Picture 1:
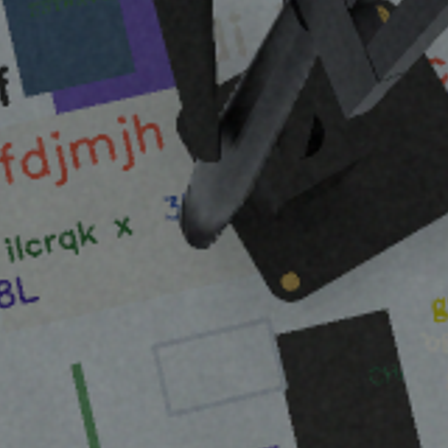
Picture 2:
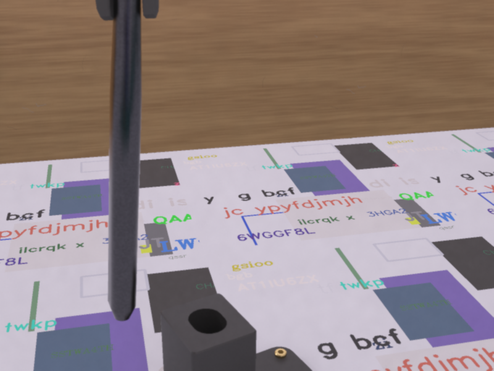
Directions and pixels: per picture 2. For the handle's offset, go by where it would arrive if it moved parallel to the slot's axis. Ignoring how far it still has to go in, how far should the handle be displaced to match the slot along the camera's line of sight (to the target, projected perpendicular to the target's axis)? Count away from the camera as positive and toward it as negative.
+20 mm
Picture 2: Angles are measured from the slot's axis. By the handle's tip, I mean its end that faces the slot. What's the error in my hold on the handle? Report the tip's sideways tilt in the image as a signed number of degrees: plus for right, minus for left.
-5°
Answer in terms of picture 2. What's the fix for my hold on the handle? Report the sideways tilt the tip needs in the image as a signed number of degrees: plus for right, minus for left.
5°
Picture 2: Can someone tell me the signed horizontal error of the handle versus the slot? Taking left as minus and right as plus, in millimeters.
-25 mm
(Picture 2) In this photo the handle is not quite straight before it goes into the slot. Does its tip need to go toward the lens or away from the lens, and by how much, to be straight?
Away from the lens, 2°
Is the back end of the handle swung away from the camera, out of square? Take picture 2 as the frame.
Yes
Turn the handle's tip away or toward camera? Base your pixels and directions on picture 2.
away
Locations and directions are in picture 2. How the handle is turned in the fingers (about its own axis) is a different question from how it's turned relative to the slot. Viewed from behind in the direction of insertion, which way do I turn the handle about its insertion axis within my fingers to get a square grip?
Clockwise
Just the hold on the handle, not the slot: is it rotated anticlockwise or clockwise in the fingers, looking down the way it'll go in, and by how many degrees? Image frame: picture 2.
Anticlockwise, 21°
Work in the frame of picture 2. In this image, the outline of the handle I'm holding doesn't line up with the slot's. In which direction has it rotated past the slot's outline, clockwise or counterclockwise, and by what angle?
Clockwise, 8°.
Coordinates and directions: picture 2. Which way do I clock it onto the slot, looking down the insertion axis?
Counterclockwise
